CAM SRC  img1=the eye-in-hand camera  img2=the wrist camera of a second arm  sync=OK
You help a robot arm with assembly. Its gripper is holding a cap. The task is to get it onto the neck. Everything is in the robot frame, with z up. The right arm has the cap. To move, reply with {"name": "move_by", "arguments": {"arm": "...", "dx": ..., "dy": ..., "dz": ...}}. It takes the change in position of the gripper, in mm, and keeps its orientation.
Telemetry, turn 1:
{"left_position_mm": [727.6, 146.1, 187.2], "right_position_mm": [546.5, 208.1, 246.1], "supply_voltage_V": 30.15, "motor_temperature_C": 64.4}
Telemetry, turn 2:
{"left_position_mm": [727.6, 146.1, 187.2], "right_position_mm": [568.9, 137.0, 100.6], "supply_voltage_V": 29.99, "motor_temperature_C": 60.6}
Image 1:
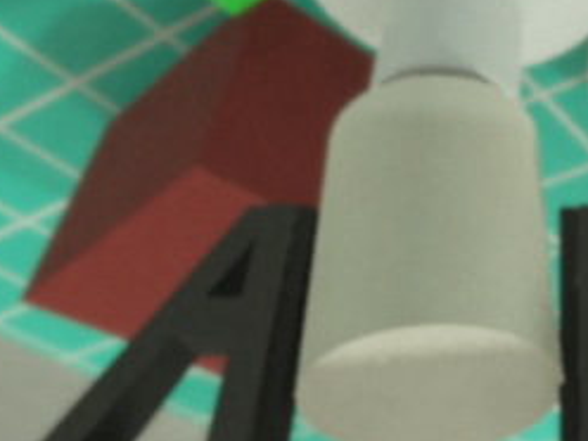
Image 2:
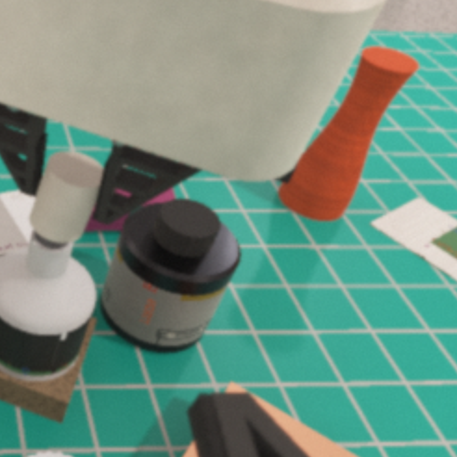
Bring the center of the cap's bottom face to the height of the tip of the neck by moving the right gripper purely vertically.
{"name": "move_by", "arguments": {"arm": "right", "dx": 0.0, "dy": 0.0, "dz": -5.7}}
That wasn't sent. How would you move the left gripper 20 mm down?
{"name": "move_by", "arguments": {"arm": "left", "dx": 0.0, "dy": 0.0, "dz": -20.0}}
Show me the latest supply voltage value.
29.99 V
